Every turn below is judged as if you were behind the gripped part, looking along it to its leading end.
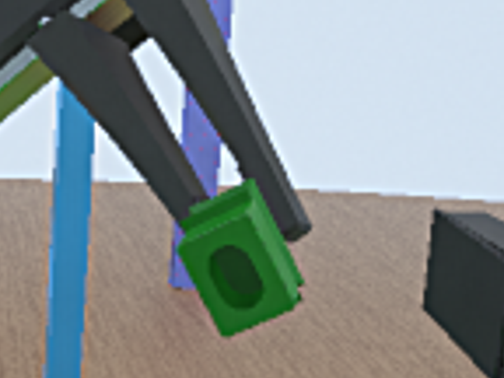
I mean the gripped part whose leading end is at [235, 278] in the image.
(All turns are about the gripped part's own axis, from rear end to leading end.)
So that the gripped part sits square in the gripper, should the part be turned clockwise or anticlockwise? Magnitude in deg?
clockwise, 9°
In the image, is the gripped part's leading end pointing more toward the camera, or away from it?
toward
